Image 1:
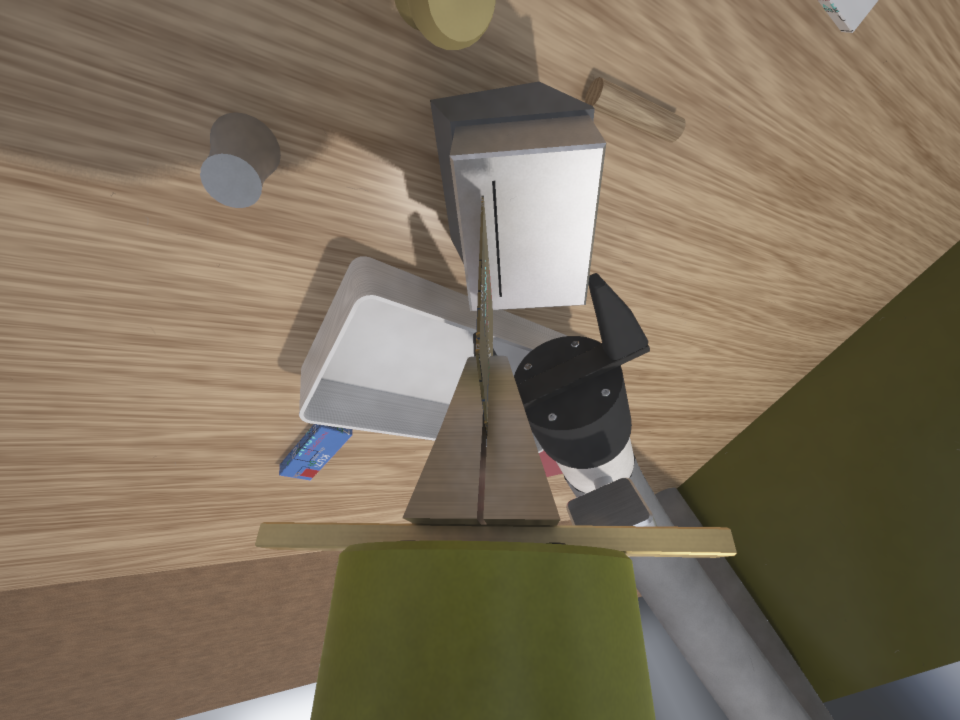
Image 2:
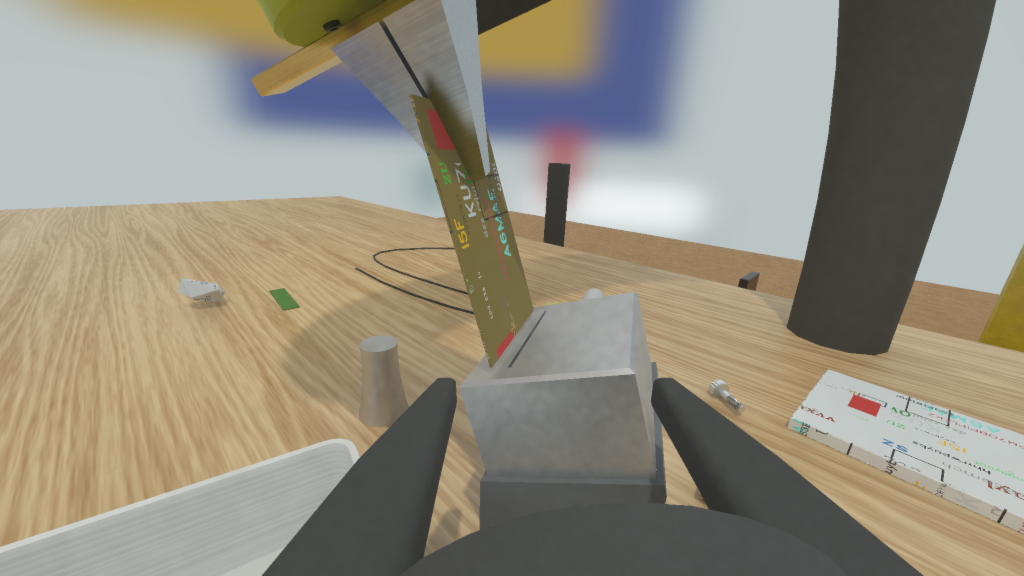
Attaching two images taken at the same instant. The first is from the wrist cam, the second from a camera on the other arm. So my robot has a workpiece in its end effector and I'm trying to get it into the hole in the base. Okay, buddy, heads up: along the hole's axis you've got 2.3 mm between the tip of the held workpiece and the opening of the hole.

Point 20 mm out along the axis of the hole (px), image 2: (517, 287)
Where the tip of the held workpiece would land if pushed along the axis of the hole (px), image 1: (487, 254)
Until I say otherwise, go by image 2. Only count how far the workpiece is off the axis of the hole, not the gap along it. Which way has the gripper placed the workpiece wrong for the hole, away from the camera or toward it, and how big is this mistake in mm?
Toward the camera, 2.1 mm.
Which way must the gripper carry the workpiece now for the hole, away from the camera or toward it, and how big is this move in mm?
Away from the camera, 2.1 mm.
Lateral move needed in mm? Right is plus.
5.7 mm
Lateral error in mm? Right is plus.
-5.7 mm
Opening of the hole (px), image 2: (530, 334)
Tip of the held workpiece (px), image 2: (515, 334)
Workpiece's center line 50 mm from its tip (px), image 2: (481, 209)
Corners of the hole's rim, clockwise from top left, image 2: (543, 312), (546, 311), (511, 365), (508, 366)
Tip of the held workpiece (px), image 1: (487, 257)
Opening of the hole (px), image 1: (497, 245)
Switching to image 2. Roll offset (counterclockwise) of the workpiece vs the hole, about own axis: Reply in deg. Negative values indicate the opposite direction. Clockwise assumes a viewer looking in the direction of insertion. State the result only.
0
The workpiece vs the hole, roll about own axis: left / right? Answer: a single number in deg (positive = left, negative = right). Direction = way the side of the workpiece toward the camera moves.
0
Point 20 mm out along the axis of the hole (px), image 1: (498, 271)
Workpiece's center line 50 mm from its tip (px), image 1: (487, 335)
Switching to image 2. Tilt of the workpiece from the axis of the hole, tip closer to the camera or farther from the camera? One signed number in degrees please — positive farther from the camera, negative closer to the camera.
0
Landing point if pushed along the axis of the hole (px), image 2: (517, 340)
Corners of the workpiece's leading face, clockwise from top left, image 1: (481, 199), (484, 198), (492, 304), (490, 304)
